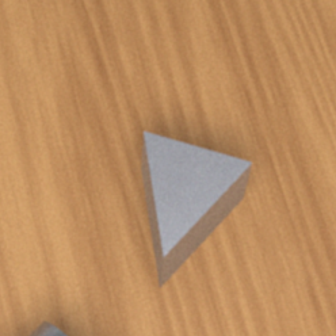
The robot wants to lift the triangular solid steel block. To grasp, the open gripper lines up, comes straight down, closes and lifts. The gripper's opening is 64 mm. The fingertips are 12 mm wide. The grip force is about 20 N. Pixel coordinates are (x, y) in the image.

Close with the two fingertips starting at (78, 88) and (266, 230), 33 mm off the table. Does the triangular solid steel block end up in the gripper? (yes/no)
no
